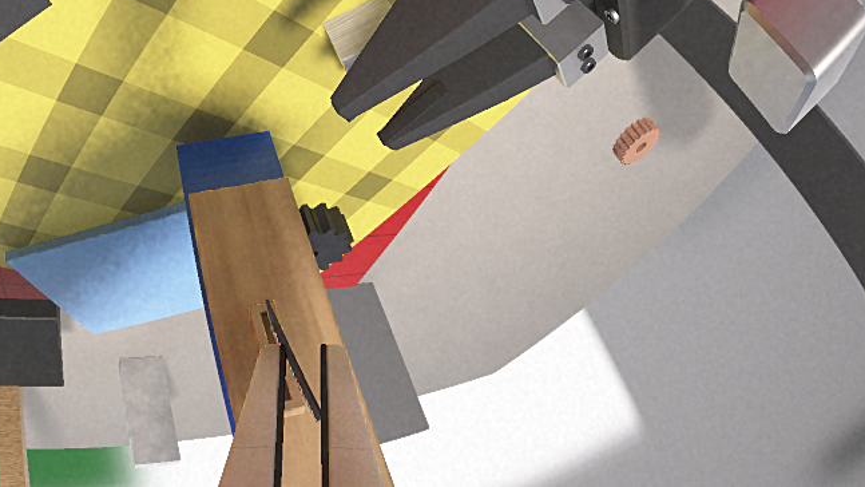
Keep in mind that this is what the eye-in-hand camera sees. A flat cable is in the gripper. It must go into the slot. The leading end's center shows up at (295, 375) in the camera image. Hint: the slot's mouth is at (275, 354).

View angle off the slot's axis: 19 deg
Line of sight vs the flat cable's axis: 7 deg
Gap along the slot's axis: 13 mm
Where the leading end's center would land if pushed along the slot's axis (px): (293, 387)
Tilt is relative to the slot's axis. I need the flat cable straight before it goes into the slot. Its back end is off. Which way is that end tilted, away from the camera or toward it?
Toward the camera.
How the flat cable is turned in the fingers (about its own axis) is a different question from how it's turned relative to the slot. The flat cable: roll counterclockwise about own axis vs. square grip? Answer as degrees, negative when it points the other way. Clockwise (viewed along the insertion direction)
26
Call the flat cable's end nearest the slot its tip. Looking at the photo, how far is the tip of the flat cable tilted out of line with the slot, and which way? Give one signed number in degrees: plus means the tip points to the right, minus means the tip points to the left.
3°
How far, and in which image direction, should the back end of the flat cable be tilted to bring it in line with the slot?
3° to the right
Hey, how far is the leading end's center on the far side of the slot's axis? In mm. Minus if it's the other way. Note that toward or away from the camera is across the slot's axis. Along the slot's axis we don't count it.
-10
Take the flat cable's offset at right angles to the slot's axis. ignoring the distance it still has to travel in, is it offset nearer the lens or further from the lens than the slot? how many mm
nearer the lens, 10 mm
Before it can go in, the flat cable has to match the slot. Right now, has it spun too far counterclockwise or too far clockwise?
counterclockwise
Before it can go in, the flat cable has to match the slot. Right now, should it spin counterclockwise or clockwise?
clockwise
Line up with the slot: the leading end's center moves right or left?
Left
